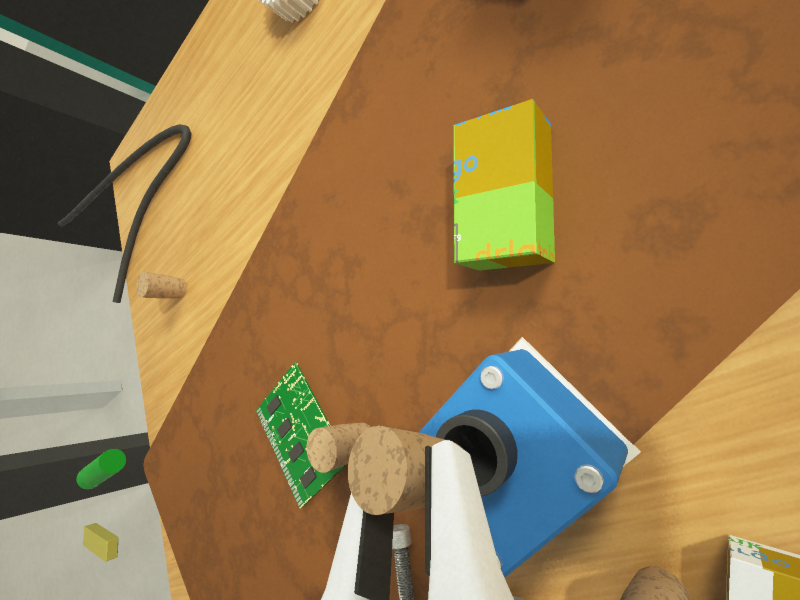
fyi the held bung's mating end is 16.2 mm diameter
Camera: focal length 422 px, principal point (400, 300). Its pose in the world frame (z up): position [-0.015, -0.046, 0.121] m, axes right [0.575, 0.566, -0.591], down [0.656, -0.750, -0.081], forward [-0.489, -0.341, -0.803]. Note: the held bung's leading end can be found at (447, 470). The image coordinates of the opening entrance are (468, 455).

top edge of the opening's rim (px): (468, 425)
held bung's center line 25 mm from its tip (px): (376, 468)
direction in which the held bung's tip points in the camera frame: [0.66, 0.29, 0.69]
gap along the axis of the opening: 13 mm
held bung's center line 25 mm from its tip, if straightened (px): (390, 508)
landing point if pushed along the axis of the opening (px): (468, 455)
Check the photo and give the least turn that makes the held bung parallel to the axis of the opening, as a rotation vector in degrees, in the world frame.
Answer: [4, 18, 0]
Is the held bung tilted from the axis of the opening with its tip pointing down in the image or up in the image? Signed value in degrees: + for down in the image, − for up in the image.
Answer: 15
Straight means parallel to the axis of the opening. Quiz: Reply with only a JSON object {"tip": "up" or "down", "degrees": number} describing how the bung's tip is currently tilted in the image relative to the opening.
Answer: {"tip": "down", "degrees": 15}
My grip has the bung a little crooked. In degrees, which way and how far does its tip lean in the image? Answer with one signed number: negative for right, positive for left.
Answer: -10°
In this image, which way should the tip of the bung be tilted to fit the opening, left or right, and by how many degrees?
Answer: Left, 10 degrees
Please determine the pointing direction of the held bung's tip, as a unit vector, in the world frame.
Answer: [0.23, -0.08, -0.97]
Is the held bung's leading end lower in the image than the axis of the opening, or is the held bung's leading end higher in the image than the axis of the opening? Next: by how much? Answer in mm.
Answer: 0 mm
